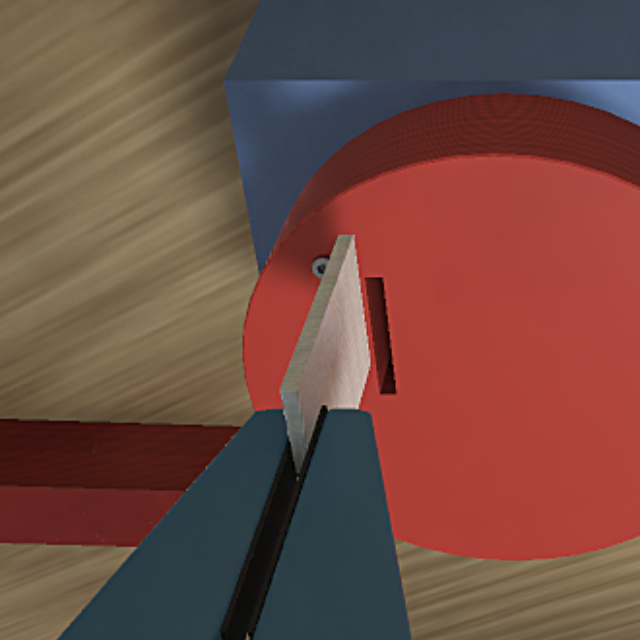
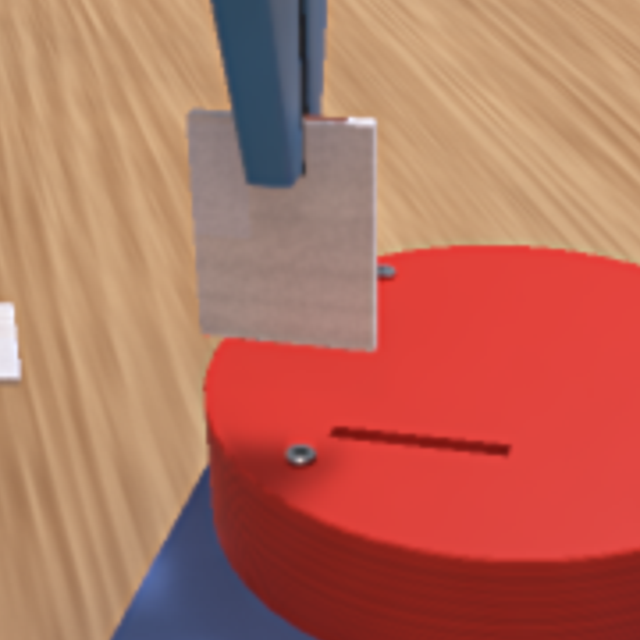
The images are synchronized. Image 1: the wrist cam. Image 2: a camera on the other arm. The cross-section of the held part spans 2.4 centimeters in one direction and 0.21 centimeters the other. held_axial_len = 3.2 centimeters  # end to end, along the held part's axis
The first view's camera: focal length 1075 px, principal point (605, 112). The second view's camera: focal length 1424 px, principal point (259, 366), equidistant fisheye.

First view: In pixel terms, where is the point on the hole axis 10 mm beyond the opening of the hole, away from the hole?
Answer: (369, 378)

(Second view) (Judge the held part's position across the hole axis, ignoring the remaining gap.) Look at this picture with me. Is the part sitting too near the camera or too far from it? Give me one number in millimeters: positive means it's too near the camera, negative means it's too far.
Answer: -5 mm

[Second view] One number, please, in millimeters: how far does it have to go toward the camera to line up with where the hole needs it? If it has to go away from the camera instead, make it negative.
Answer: +5 mm

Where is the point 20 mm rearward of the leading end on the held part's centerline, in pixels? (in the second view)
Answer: (283, 203)

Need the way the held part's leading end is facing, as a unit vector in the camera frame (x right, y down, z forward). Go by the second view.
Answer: [0.04, 0.86, 0.50]

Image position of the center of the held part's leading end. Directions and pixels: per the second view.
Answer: (288, 340)

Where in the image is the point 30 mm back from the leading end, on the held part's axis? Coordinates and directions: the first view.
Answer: (305, 452)

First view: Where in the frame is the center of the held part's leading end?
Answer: (355, 300)

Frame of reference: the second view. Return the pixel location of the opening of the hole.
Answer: (419, 441)

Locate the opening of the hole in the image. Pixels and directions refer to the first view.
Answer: (381, 337)

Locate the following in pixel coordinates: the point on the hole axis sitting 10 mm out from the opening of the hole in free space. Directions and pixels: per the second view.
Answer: (420, 377)

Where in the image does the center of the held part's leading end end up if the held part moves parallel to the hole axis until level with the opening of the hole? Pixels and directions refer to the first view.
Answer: (373, 248)

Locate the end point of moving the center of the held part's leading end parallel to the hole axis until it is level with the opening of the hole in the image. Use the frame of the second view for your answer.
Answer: (291, 425)

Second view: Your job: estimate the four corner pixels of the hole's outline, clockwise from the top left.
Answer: (333, 425), (511, 444), (508, 456), (328, 437)
